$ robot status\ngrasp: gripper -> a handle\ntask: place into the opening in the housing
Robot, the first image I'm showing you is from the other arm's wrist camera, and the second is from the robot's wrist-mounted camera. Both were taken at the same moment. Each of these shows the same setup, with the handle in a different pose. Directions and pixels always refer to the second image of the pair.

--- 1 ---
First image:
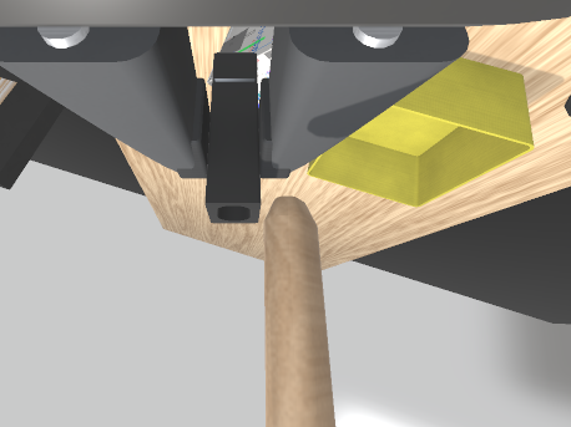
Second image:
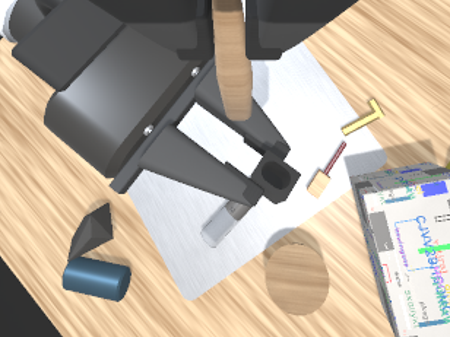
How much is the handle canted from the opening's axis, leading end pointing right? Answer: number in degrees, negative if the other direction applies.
1.1
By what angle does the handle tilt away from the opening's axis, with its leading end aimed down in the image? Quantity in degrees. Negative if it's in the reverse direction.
-0.7
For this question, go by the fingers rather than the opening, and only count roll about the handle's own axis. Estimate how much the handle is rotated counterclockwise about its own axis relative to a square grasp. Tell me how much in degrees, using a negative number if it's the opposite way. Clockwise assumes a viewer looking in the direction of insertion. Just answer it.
0.0
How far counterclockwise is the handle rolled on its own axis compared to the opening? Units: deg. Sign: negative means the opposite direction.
35.6
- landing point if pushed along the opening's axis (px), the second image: (238, 117)

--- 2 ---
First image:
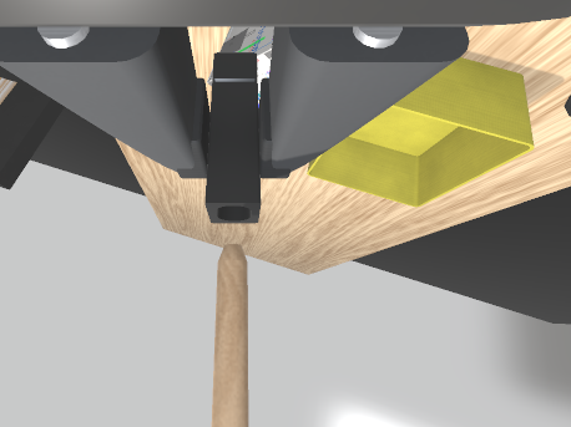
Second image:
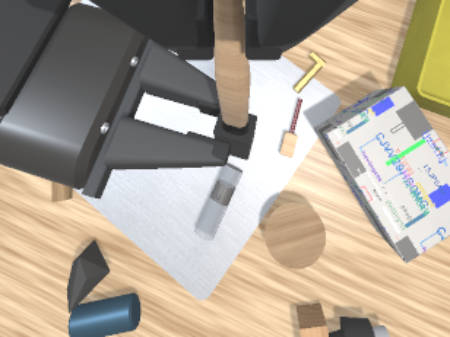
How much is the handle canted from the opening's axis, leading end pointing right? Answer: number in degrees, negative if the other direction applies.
0.3
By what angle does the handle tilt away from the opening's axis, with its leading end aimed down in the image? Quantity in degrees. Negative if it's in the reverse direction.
0.1
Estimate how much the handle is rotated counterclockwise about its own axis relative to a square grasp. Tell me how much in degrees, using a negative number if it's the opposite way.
-15.9
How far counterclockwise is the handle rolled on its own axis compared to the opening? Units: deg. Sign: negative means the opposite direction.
0.0
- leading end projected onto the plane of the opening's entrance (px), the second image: (235, 124)

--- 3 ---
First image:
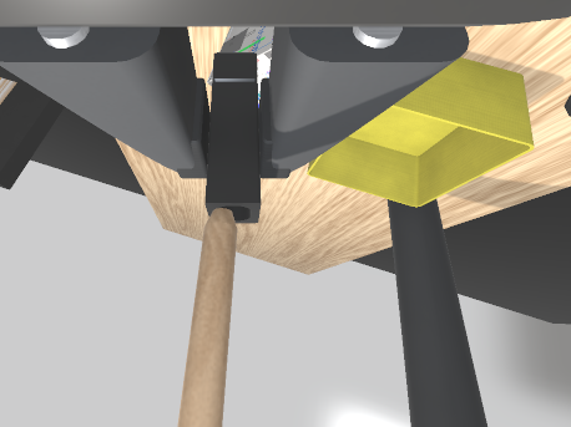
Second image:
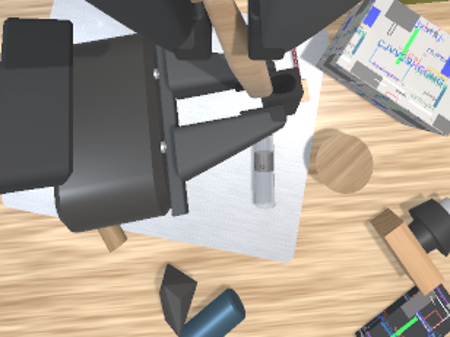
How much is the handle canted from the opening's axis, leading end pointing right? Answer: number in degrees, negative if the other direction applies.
4.2
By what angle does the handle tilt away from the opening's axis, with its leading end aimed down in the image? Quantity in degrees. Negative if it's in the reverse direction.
-4.5
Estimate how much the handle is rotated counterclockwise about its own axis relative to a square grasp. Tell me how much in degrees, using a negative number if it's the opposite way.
6.7
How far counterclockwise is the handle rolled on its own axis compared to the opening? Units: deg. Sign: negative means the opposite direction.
-3.8
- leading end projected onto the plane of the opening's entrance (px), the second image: (260, 92)

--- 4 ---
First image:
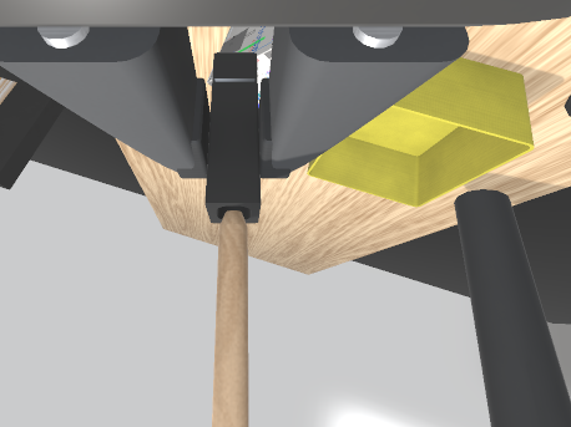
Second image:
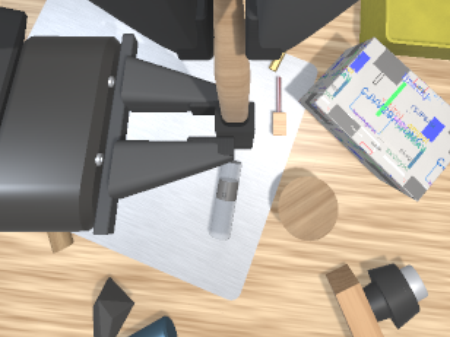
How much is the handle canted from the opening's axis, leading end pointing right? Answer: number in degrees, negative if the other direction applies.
0.0
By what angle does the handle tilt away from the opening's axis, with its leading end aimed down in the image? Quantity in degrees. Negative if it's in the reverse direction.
0.0
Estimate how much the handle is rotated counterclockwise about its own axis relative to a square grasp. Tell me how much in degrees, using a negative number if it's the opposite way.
0.0
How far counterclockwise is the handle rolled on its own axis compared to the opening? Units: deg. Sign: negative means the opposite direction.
0.0
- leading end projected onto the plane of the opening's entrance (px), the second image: (235, 116)

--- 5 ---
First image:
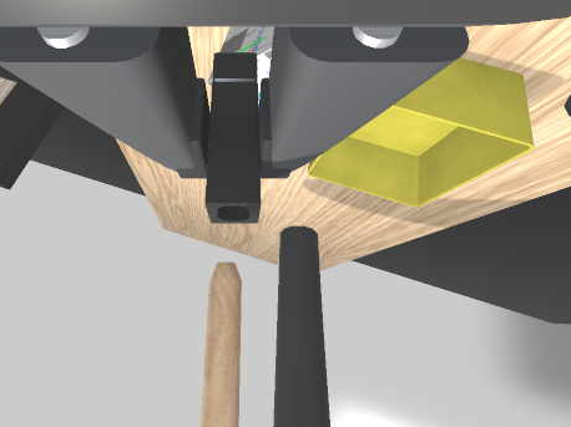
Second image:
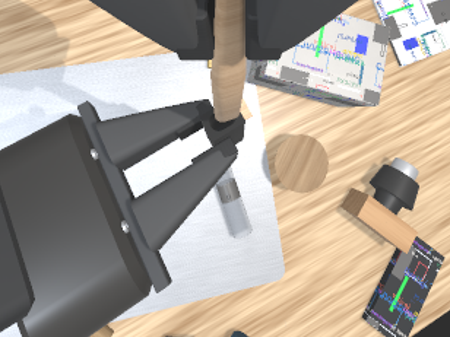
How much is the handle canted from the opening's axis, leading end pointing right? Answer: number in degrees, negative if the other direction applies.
-1.4
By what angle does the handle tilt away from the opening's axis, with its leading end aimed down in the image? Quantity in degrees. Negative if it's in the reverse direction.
-0.4
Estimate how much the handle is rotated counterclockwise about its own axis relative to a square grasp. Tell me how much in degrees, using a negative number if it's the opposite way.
18.5
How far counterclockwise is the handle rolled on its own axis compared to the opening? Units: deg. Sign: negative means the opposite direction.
-12.7
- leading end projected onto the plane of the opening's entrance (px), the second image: (227, 120)

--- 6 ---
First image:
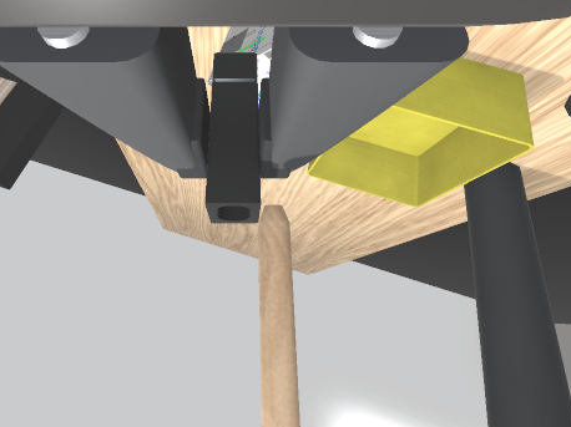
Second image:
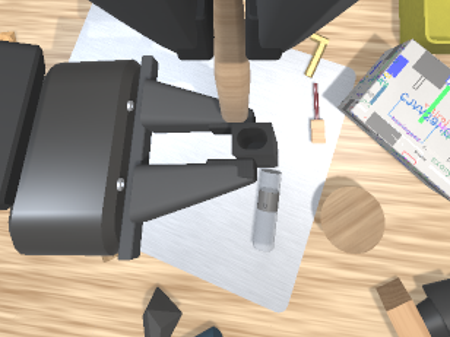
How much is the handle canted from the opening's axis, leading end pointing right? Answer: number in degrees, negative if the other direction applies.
-7.8
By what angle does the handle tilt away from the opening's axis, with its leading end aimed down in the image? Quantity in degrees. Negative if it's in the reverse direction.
0.1
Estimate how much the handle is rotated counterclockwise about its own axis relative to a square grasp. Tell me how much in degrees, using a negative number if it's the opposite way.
0.0
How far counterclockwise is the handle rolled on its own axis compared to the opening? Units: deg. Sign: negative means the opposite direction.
0.0
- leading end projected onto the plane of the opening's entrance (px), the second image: (235, 116)
